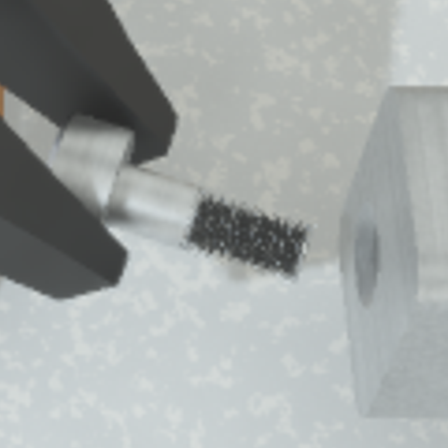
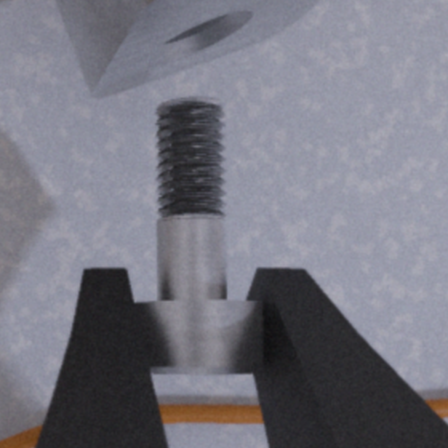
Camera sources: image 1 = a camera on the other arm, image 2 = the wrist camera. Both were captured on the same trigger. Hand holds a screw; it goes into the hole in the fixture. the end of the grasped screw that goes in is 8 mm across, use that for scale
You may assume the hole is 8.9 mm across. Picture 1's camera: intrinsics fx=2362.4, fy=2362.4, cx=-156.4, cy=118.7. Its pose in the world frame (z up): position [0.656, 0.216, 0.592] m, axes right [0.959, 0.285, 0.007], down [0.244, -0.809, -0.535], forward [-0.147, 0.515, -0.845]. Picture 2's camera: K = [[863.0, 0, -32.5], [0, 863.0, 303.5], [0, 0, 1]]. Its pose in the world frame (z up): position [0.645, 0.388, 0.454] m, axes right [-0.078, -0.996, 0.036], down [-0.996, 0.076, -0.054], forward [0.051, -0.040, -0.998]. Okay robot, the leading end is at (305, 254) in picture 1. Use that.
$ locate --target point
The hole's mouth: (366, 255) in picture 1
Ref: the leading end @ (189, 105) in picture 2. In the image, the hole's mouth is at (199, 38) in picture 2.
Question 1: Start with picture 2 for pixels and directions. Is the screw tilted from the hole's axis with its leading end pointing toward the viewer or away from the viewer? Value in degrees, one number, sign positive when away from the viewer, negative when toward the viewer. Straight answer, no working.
7
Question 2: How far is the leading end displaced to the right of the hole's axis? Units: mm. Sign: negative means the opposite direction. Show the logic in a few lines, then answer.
Leading end at (189, 105), hole at (199, 38)
Gap along the axis ≈ 6.0 mm
Pushed straight in, it lands at (171, 57)
Its miss has a component of 32.8 px to the left
Scale that way ≈ 9.38 px/mm
Offset = 32.8 / 9.38 = 3.5 mm
=> -3.5
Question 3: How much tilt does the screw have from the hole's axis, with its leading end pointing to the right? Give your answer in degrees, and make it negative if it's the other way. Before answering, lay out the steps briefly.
Leading end at (189, 105)
30 mm back along its center line: (192, 367)
If it were straight, that would be at (283, 351)
The difference has a component of 88.8 px to the left
At about 9.13 px/mm, that's 88.8 / 9.13 = 9.7 mm
Its tail end leans asin(9.7 / 30) = 19° that way, so its leading end points to the right
=> 19
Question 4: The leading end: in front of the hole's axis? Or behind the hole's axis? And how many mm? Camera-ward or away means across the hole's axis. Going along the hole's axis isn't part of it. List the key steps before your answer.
Picture 2: leading end at (189, 105), hole at (199, 38)
Picture 1: leading end at (305, 254), hole at (366, 255)
Let g be the gap along the axis, d the offset away from picture 2's camera, and s the offset to the right in picture 2
s ≈ -3.5 mm
In picture 2 it looks 6.5 mm out along the axis: 0.98 g + 0.22 d = 6.5
In picture 1 it looks 0.1 mm across the axis (down is positive): 0.78 d + 0.63 s = 0.1
Solving: g = 6.0 mm, d = 3.0 mm
=> 3.0 mm behind
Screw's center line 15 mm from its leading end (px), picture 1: (178, 214)
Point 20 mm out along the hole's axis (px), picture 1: (187, 252)
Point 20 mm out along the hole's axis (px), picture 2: (263, 207)
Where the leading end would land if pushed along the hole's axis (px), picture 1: (357, 255)
